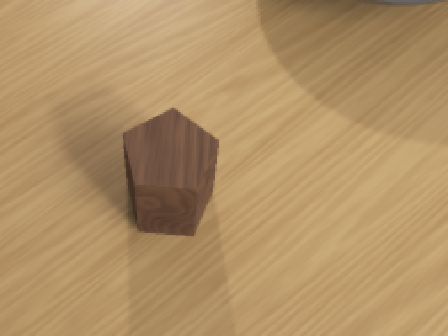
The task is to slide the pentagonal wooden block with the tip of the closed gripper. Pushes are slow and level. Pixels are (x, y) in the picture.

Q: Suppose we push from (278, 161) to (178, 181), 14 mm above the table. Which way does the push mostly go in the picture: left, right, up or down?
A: left

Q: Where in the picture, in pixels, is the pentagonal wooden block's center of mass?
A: (169, 176)

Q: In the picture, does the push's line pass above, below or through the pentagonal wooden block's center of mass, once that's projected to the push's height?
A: Through it

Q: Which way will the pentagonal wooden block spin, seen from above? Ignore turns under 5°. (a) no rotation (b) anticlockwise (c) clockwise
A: a
